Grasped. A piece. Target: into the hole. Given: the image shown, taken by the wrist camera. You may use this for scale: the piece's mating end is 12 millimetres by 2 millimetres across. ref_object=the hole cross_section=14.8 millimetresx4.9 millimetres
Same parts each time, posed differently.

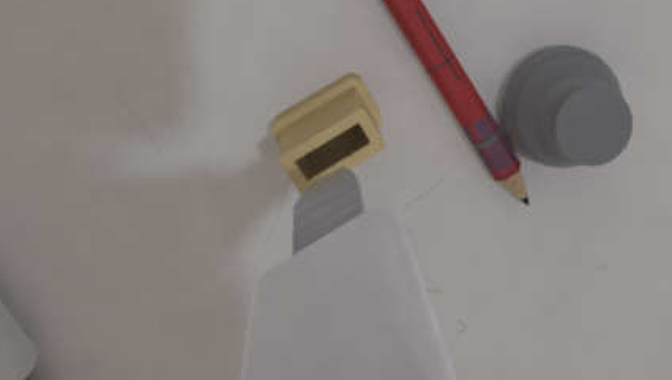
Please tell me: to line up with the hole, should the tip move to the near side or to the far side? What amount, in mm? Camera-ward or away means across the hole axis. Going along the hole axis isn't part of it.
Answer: 1.0 mm to the near side
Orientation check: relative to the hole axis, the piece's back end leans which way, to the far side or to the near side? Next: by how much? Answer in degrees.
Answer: 1 degree to the far side
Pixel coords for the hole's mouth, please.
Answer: (333, 152)
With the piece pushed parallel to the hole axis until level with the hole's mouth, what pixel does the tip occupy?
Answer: (322, 159)
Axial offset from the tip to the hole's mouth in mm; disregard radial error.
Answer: 13.2 mm

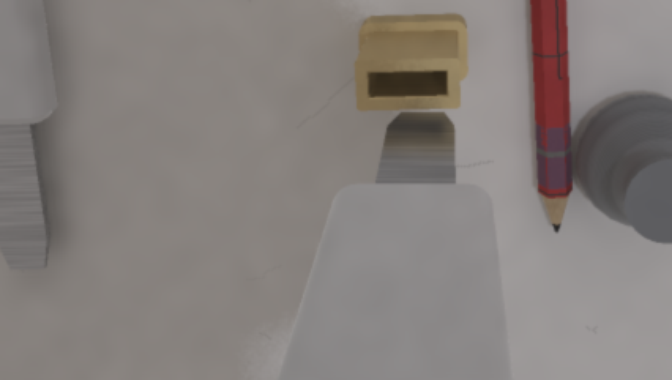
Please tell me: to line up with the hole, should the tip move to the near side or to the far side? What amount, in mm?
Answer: 4.5 mm to the near side
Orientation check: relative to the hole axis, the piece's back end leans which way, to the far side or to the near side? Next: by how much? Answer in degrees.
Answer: 1 degree to the far side
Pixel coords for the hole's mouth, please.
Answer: (407, 84)
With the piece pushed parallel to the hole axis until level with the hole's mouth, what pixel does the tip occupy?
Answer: (423, 109)
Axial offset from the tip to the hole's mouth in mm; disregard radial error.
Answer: 2.8 mm

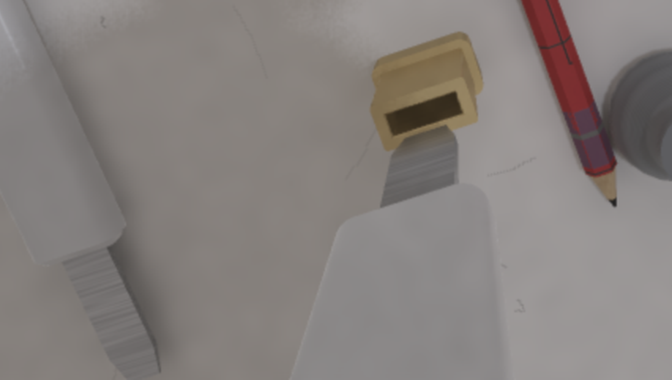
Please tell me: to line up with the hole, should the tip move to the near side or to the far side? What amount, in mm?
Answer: 0.8 mm to the near side
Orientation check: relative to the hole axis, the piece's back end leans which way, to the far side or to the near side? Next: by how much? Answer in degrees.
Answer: 1 degree to the near side
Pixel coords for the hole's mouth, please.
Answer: (423, 114)
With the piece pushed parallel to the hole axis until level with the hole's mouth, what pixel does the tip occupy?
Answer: (427, 118)
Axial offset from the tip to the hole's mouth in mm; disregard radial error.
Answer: 8.3 mm
